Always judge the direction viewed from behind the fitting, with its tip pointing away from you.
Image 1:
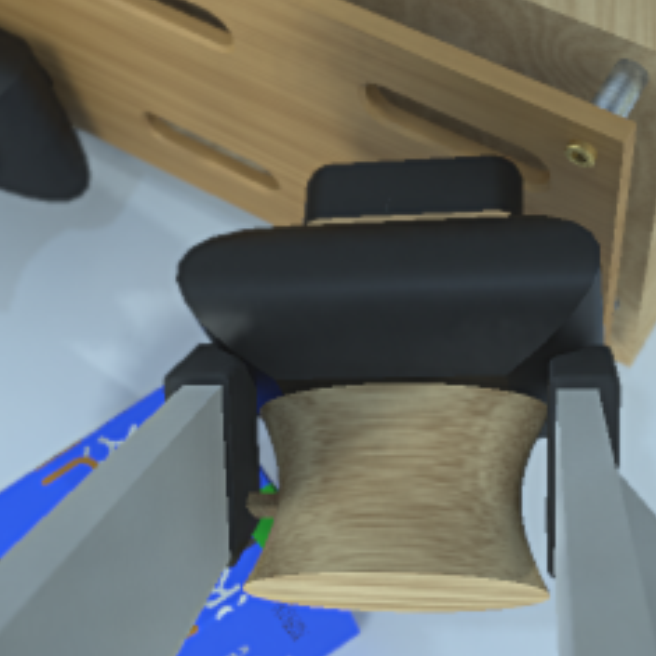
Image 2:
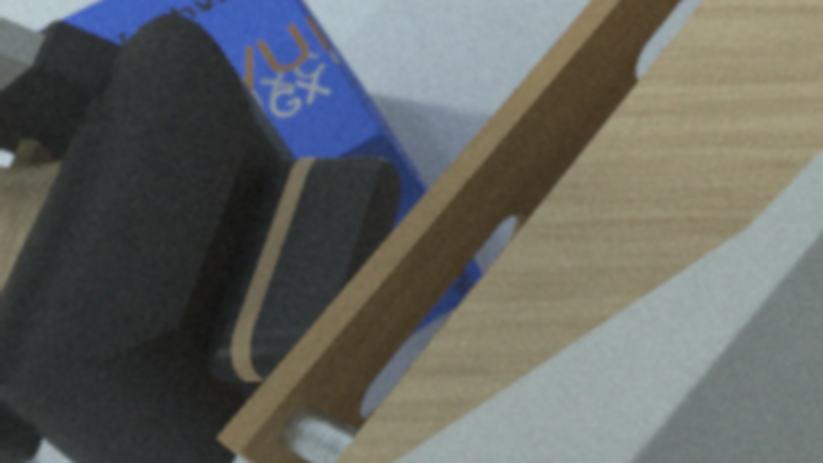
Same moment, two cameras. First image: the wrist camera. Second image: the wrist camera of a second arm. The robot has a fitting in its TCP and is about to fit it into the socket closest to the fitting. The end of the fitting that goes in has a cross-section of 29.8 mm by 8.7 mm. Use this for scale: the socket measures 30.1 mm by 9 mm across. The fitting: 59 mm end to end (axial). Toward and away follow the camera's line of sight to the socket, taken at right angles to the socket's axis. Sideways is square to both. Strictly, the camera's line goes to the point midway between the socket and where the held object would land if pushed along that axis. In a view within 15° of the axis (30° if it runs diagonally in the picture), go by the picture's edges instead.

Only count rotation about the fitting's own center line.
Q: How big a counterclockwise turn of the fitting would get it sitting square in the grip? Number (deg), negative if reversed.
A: -4

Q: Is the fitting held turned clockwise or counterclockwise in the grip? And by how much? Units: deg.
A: counterclockwise, 4°
